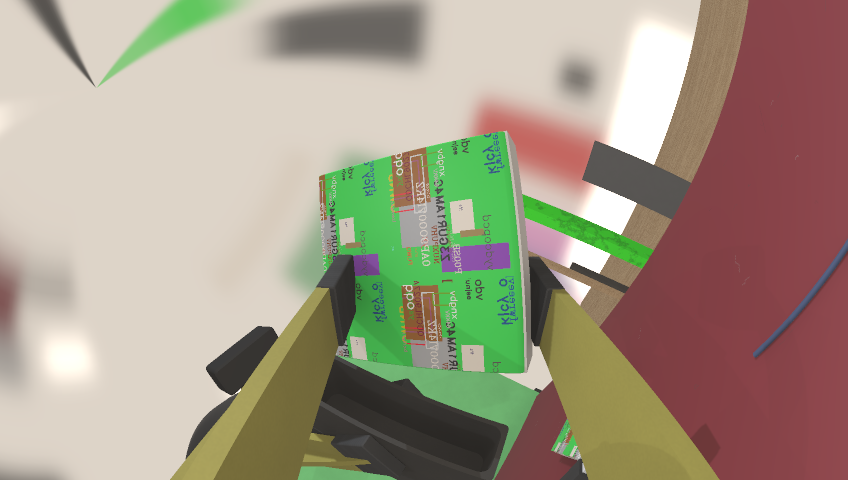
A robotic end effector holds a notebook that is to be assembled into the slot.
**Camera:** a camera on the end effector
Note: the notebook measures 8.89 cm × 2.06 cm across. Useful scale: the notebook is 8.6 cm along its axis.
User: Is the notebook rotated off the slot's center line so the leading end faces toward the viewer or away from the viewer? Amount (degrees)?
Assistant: toward, 28.7°
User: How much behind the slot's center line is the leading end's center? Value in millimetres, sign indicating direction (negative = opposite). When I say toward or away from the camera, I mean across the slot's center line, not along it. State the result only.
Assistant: 15.5
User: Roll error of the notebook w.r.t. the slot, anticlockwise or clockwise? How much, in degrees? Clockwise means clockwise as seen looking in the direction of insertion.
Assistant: clockwise, 2.3°
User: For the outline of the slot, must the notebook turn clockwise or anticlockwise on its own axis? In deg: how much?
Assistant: anticlockwise, 2.3°
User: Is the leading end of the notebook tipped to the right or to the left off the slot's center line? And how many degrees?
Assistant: right, 12.0°
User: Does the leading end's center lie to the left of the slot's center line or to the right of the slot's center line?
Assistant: right
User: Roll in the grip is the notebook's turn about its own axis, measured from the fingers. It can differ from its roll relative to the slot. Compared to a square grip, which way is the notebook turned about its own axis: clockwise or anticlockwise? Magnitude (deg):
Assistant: clockwise, 25.5°
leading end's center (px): [424, 358]
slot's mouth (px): [398, 413]
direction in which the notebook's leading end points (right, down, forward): [0.08, 1.00, -0.04]
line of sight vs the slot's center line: 30.2°
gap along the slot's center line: 23.8 mm
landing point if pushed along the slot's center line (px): [419, 389]
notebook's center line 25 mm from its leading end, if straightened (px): [431, 316]
